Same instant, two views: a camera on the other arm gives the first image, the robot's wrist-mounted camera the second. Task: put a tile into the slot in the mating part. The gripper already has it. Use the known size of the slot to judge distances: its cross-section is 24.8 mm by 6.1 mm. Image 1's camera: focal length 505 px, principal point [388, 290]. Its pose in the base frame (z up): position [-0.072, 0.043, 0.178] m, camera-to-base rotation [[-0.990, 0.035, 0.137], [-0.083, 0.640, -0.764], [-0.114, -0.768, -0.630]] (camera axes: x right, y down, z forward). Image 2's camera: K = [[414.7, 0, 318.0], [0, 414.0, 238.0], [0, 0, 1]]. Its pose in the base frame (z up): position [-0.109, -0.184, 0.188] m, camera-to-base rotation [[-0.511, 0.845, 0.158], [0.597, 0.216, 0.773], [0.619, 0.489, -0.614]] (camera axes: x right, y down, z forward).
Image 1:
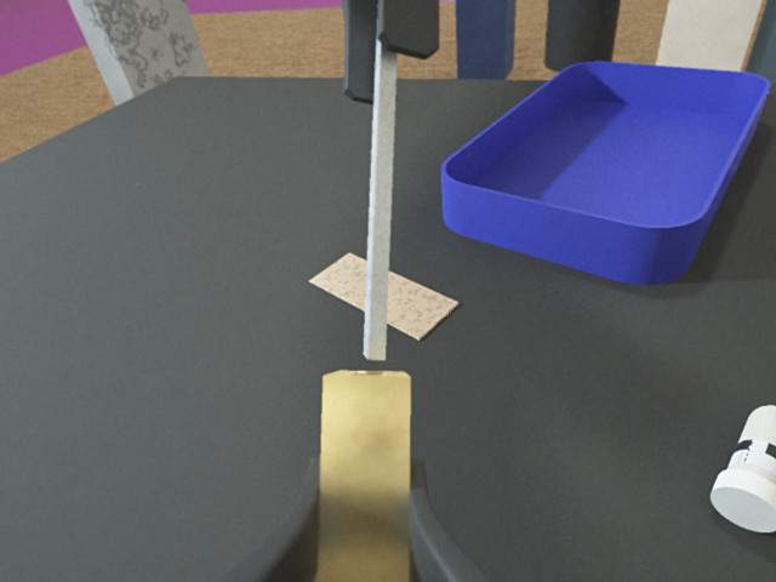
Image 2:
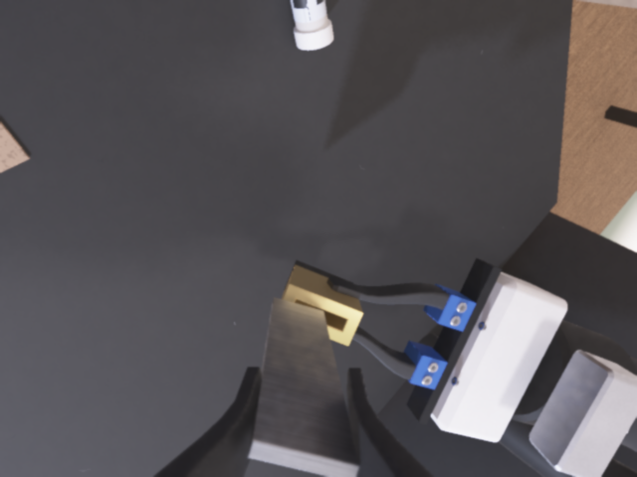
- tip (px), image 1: [373, 357]
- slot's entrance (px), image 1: [369, 373]
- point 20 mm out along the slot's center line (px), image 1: [371, 286]
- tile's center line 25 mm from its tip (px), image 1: [377, 258]
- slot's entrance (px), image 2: [319, 315]
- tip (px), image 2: [297, 308]
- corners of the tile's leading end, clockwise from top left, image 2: [274, 297], [323, 310], [320, 319], [271, 305]
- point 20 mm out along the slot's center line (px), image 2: [319, 331]
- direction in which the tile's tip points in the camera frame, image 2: [-0.06, -0.15, 0.99]
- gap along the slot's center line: 3.6 mm
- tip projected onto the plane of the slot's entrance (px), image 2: [298, 305]
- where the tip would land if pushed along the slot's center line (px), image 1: [373, 371]
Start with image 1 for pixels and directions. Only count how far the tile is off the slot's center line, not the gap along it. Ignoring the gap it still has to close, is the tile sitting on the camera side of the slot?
No
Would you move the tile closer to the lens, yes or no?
Yes
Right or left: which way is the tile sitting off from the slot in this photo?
right
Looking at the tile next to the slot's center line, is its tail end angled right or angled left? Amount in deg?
1.3° right
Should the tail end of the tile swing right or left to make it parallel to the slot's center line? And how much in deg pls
1.3° left
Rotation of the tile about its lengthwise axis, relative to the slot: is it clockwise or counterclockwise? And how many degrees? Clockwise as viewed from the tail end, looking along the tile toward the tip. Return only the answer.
5.1° counterclockwise
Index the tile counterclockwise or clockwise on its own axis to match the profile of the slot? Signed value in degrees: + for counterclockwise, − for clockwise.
-5.1
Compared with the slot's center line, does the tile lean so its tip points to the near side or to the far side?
far side
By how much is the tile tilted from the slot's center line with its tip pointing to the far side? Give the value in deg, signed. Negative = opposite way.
3.5
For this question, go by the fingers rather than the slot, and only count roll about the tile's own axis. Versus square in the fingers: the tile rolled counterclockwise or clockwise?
clockwise
